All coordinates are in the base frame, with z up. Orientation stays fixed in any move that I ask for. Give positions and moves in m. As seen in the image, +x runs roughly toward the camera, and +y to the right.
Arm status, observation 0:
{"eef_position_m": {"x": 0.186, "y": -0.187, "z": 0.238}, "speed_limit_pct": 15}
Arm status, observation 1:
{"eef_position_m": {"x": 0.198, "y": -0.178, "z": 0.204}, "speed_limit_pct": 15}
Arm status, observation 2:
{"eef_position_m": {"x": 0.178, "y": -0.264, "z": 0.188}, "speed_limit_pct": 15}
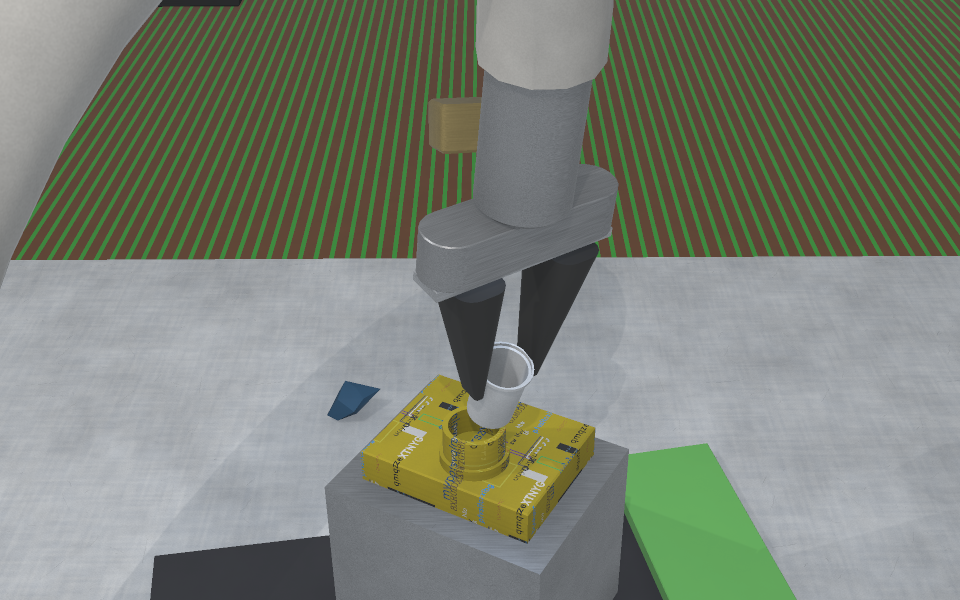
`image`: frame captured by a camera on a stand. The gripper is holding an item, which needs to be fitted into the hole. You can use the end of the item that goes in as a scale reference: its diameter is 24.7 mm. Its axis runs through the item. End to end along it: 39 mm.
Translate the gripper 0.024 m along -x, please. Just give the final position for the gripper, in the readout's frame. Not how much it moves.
{"x": 0.154, "y": -0.264, "z": 0.188}

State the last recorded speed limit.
15%

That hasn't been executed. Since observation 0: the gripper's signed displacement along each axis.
{"x": -0.008, "y": -0.077, "z": -0.050}
